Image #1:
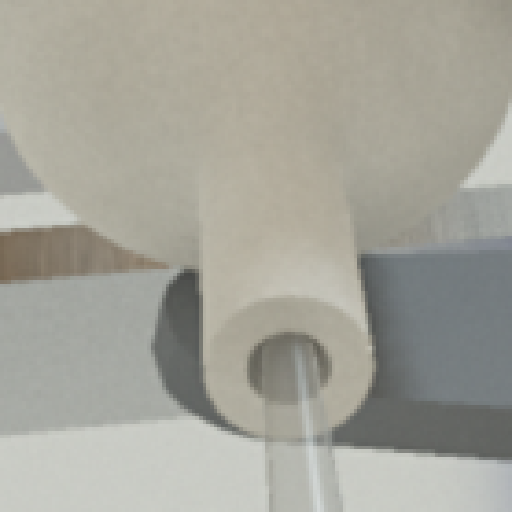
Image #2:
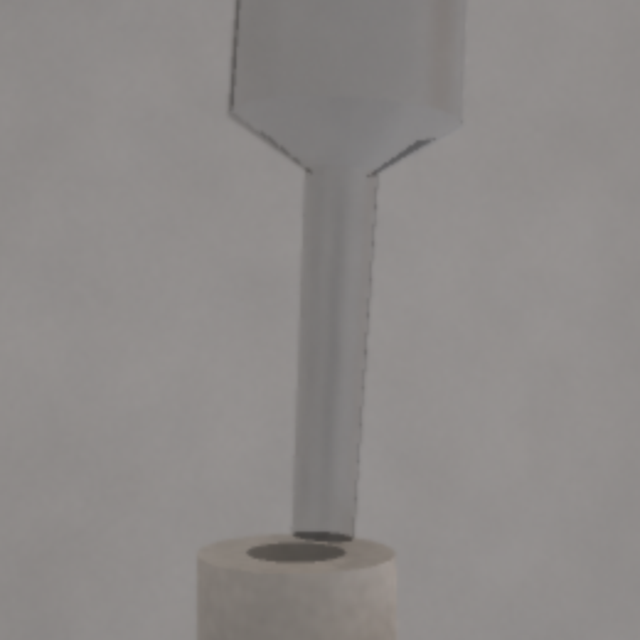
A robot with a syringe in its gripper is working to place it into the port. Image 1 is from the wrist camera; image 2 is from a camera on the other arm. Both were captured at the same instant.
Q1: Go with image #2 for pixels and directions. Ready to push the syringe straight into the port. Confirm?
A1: No. Swing the syringe's back end 4° left, pivoting on its tip. Move the syringe 2 mm left and 1 mm towards the camera. Then push it straight in.
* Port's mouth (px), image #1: (288, 368)
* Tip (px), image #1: (287, 354)
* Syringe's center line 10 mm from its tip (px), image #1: (299, 459)
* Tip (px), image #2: (322, 536)
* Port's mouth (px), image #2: (295, 552)
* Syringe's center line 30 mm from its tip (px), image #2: (349, 19)
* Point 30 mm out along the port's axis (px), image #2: (289, 26)
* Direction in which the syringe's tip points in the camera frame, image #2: [-0.06, 0.99, -0.14]
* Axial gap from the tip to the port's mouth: 1 mm
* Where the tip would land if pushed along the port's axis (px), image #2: (323, 550)
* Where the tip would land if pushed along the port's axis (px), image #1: (287, 347)
